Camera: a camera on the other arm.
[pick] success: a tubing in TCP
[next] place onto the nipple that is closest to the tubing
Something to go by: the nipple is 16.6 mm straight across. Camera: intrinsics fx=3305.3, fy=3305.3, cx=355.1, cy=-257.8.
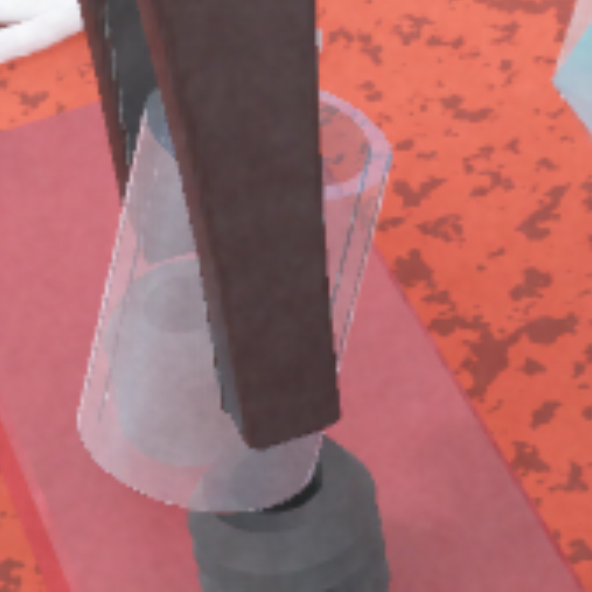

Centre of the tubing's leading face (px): [196, 440]
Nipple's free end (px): [276, 479]
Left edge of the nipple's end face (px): [203, 494]
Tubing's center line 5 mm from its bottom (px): [208, 390]
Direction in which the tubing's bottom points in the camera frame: [-0.21, 0.91, 0.36]
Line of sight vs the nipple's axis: 48.0°
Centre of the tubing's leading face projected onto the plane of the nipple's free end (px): [209, 506]
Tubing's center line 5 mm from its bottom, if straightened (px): [187, 395]

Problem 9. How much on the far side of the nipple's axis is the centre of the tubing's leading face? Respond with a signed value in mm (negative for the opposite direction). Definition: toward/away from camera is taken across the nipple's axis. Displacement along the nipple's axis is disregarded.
-1.6

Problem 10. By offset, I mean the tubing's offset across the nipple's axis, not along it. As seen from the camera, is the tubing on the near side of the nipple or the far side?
near

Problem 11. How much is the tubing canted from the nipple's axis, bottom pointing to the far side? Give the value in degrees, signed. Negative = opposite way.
-5.5

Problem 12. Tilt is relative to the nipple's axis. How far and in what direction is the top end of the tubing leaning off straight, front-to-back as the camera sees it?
5.5° away from the camera

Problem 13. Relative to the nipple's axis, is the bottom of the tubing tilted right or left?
Left

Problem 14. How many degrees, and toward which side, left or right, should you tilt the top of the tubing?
20.6 degrees, left
